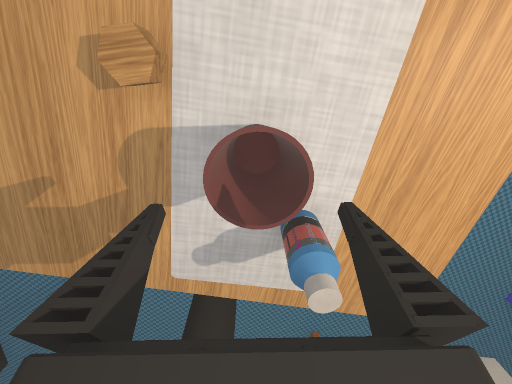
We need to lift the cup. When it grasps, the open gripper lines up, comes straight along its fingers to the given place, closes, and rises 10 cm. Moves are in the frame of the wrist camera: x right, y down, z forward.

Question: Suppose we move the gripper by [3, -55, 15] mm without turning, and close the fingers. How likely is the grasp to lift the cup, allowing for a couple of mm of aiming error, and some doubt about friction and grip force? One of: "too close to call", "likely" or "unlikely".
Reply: unlikely

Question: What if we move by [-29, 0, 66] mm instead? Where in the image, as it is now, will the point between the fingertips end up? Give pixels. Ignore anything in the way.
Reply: [218, 202]

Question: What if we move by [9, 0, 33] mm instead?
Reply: [265, 205]

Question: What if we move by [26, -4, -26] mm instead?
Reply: [309, 203]

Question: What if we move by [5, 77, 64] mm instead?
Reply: [258, 294]
